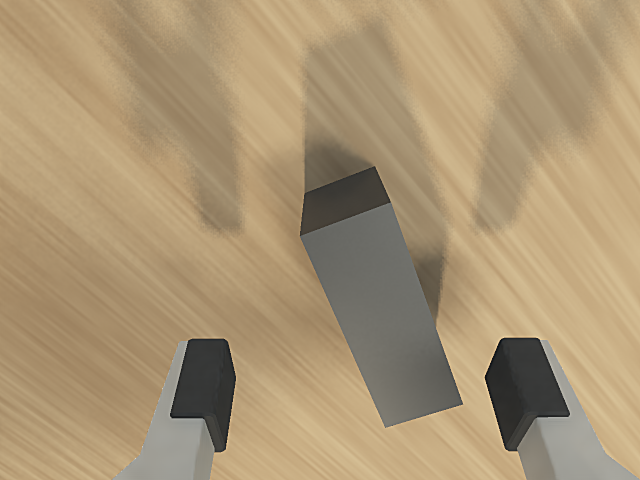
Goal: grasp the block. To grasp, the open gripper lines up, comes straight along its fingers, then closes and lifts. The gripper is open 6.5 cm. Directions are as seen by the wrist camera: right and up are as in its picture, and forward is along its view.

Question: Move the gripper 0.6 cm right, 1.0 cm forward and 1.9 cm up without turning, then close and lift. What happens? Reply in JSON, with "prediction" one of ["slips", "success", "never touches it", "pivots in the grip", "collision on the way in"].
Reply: {"prediction": "success"}

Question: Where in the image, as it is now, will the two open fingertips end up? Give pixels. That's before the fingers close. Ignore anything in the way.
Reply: (259, 281) and (497, 280)
